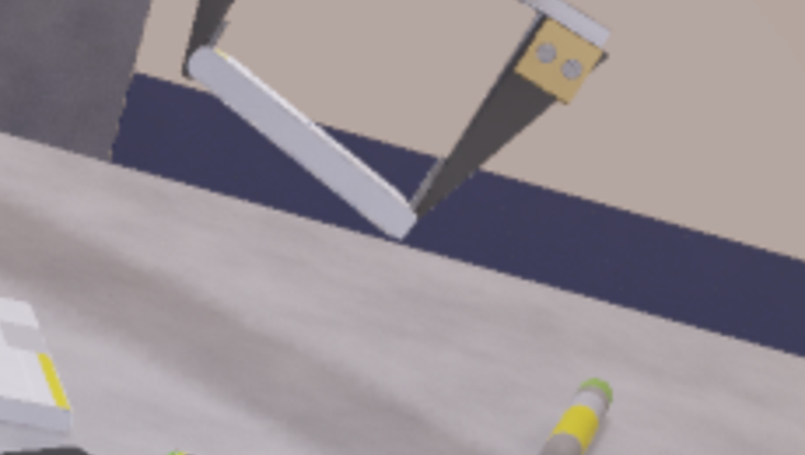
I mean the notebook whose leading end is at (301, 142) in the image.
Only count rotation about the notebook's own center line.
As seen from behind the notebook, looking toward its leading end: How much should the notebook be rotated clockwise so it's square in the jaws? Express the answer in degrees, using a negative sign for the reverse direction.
7
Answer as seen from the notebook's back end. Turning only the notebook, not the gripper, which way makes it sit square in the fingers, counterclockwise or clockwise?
clockwise
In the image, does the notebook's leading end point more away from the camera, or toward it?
toward
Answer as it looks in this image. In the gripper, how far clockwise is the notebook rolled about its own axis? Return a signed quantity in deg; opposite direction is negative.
7
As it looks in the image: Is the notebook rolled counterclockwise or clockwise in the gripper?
clockwise
